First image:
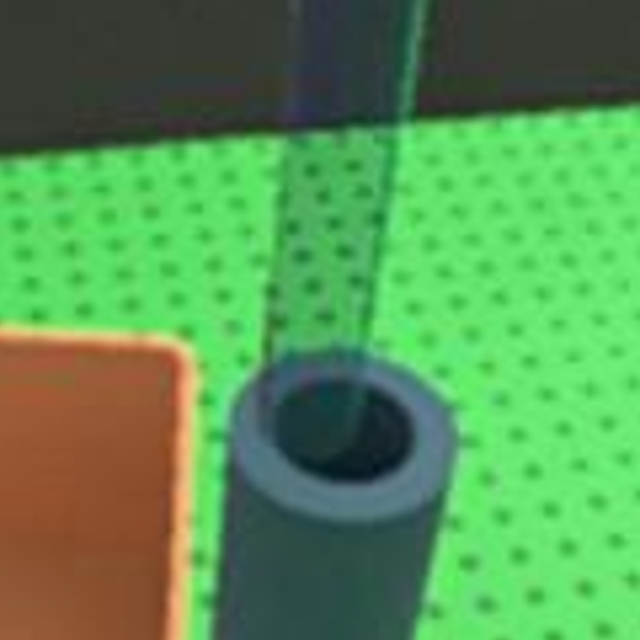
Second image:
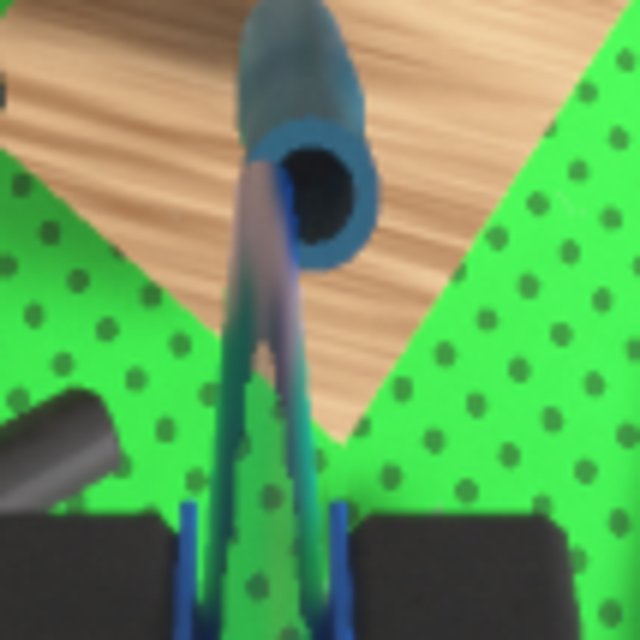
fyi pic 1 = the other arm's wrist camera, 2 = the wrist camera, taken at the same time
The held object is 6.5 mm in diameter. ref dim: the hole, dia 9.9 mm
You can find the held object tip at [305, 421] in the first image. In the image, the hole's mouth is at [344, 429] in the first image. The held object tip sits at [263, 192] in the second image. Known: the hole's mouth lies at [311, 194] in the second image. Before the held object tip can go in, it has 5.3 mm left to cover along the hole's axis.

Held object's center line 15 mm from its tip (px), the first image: [329, 237]
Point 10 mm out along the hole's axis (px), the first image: [360, 319]
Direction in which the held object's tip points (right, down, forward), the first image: [-0.05, 0.73, 0.68]
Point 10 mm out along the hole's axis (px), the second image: [313, 214]
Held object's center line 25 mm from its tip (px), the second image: [263, 247]
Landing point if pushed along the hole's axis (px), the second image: [263, 182]
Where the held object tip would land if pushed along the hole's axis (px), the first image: [298, 478]
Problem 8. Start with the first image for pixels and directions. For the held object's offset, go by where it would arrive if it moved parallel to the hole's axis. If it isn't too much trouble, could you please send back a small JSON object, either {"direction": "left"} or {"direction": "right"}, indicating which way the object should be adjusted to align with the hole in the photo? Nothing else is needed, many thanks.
{"direction": "right"}
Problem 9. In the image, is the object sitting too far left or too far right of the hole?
Left
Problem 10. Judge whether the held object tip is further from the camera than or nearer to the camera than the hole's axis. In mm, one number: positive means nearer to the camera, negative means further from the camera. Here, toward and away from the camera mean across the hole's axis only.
5
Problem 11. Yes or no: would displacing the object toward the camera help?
No
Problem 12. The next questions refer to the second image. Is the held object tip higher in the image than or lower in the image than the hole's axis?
Higher
